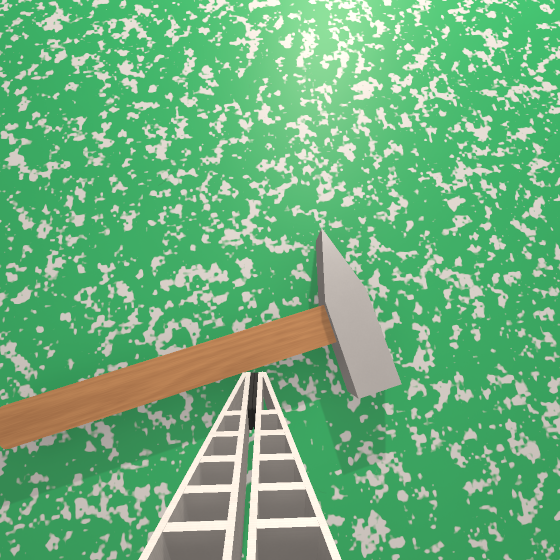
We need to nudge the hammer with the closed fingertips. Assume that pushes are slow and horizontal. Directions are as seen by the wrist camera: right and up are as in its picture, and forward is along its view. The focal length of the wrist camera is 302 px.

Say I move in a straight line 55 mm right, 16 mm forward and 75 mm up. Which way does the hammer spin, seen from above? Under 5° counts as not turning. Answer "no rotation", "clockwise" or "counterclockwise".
clockwise
